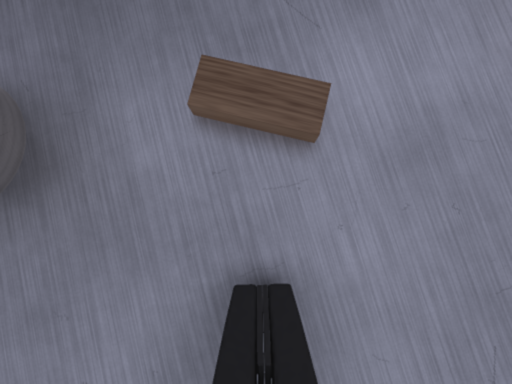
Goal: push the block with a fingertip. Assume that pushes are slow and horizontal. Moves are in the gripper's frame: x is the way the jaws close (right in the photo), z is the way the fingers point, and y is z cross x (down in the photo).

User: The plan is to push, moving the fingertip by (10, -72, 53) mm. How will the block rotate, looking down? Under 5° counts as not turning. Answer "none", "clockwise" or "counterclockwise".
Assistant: counterclockwise
